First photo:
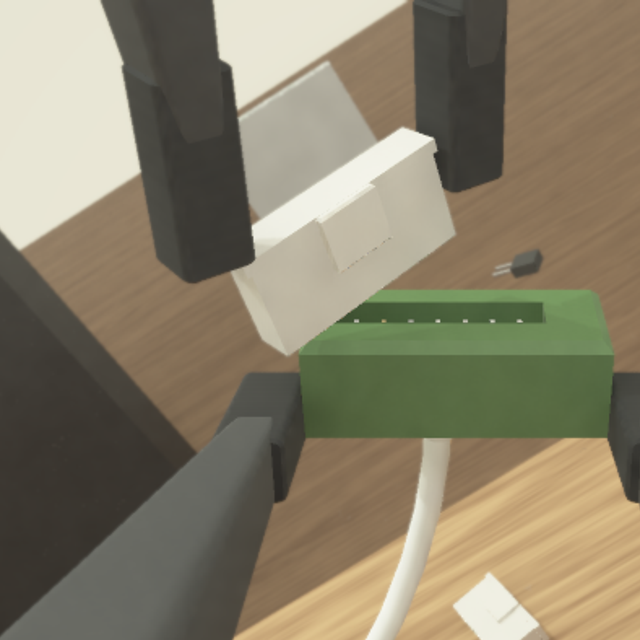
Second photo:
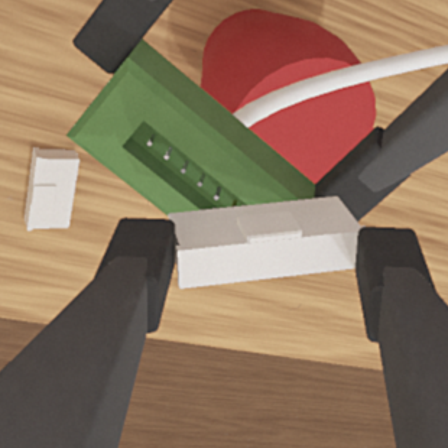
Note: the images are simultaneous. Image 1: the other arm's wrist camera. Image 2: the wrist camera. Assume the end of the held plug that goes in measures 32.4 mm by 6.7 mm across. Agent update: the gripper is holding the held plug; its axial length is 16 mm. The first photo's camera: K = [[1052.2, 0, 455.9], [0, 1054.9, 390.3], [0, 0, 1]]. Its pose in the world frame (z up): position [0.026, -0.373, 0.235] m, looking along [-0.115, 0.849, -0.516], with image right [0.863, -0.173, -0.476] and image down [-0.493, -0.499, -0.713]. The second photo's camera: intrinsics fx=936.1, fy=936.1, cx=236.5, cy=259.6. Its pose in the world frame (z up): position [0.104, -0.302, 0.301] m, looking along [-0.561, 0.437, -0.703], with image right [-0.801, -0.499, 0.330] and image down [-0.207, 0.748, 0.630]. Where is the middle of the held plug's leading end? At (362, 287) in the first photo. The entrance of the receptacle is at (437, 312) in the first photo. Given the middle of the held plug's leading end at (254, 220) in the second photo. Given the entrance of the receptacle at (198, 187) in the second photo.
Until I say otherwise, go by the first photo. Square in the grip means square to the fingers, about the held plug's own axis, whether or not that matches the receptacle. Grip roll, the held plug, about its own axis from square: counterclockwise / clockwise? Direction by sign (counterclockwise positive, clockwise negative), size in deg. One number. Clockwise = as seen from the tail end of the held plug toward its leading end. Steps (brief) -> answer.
Across its leading end, its midline runs from (275, 349) to (441, 229)
Square in the fingers, that would run from (273, 348) to (444, 231)
So it's rolled about 2° counterclockwise
Answer: 2
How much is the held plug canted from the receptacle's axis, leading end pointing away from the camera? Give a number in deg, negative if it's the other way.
11
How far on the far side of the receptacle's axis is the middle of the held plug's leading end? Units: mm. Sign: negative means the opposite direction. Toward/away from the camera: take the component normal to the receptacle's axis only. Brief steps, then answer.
The first photo: leading end at (362, 287), receptacle at (437, 312)
The second photo: leading end at (254, 220), receptacle at (198, 187)
Let g be the gap along the axis, d the offset away from the first photo's camera, and s the offset to the right in the first photo
s ≈ -11.3 mm
In the first photo it looks 3.8 mm out along the axis: 0.9 g + 0.44 d + 0.02 s = 3.8
In the second photo it looks 2.4 mm out along the axis: 0.41 g + 0.87 d - 0.28 s = 2.4
Solving: g = 6.4 mm, d = -3.9 mm
Answer: -3.9
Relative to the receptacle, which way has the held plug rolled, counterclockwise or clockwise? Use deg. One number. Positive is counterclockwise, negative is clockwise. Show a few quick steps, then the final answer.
Across its leading end, its midline runs from (275, 349) to (441, 229)
Matched to the receptacle, that would run from (258, 309) to (469, 264)
So it's rolled about 41° counterclockwise
Answer: 41
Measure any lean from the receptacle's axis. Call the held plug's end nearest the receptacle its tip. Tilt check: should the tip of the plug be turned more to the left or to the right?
left
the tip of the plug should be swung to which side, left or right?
left
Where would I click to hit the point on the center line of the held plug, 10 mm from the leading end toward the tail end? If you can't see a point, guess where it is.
(341, 231)
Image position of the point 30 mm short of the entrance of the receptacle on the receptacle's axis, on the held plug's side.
(436, 118)
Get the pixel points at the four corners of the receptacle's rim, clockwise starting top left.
(333, 302), (543, 302), (546, 322), (328, 322)
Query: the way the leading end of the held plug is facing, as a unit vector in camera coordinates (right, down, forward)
[0.23, 0.72, 0.65]
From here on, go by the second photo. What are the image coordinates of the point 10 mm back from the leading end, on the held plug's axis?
(266, 243)
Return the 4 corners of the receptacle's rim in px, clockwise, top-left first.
(143, 120), (274, 227), (251, 250), (121, 146)
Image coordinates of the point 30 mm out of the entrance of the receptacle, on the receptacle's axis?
(174, 256)
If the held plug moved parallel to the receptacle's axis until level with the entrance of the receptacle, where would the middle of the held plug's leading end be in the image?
(256, 207)
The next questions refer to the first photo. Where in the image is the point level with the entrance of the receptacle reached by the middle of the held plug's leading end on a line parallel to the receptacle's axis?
(364, 325)
